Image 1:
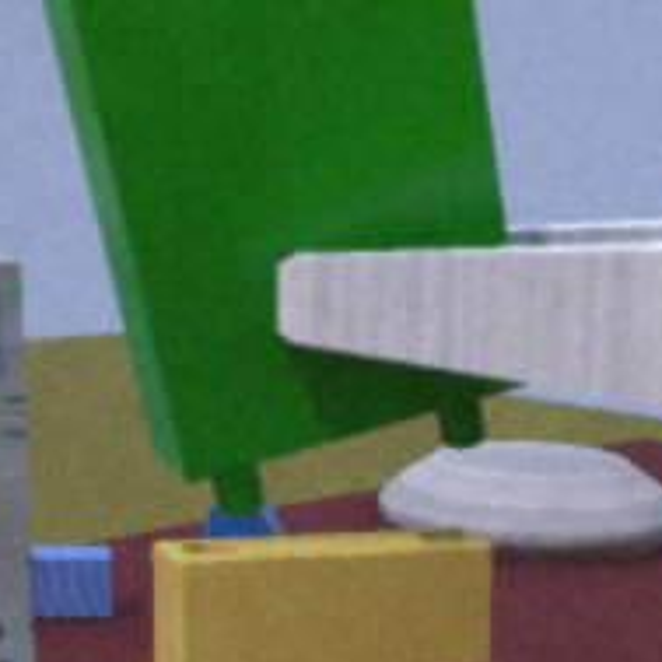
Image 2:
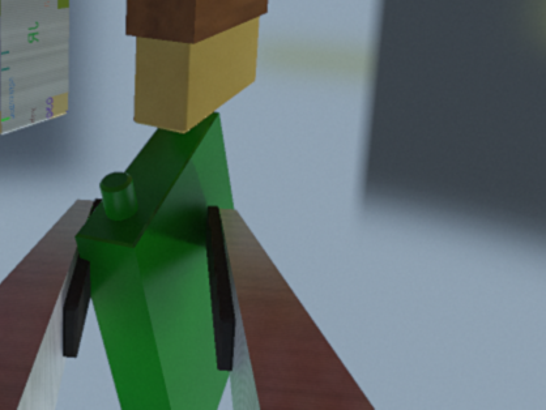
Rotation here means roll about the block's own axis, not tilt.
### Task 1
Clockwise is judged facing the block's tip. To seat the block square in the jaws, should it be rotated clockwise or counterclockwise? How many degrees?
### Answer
counterclockwise, 22°
